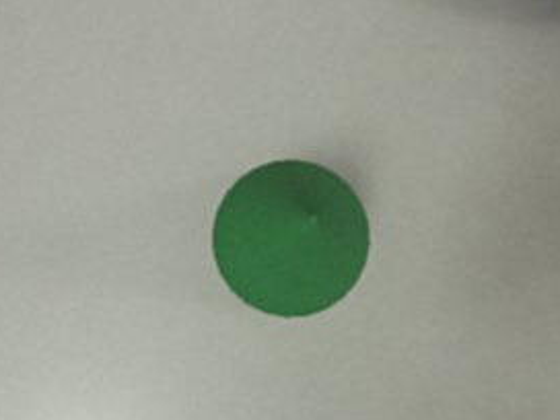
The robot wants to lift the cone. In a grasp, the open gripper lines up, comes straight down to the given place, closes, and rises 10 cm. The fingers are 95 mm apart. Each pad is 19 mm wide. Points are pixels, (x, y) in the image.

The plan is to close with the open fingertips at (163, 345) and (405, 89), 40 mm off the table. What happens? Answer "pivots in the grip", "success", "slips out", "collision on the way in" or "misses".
success
